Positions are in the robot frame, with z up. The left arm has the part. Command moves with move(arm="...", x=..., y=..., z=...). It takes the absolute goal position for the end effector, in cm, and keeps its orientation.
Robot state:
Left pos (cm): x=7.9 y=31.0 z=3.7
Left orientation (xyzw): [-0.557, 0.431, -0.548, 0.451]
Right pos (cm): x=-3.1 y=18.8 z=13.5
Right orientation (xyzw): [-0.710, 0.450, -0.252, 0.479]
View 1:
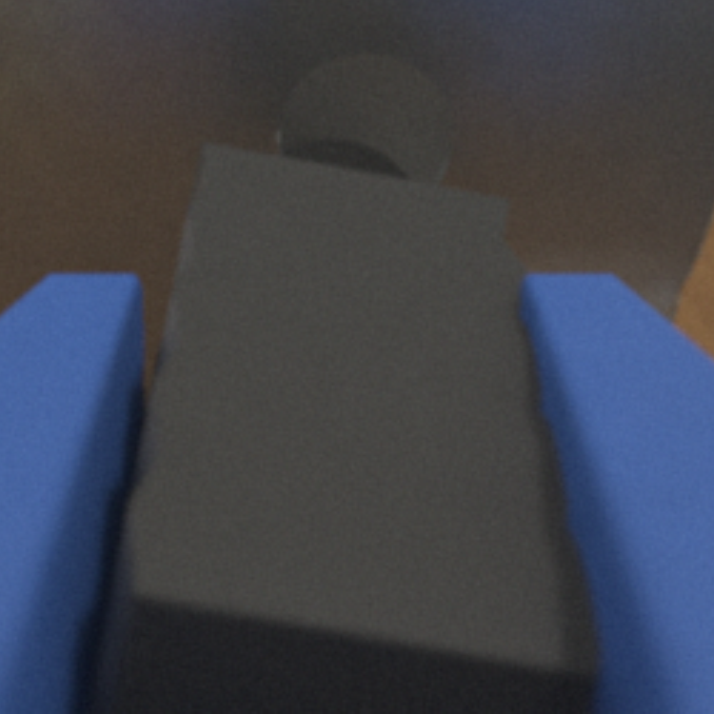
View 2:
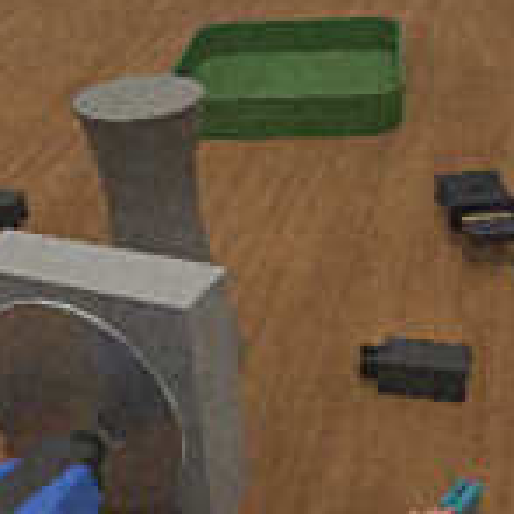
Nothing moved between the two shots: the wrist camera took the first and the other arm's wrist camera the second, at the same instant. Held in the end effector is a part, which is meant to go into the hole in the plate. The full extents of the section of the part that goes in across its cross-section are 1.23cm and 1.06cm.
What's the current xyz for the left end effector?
x=7.9 y=31.0 z=3.7
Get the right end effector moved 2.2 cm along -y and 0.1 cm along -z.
move(arm="right", x=-3.1, y=16.6, z=13.4)
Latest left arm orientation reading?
[-0.557, 0.431, -0.548, 0.451]
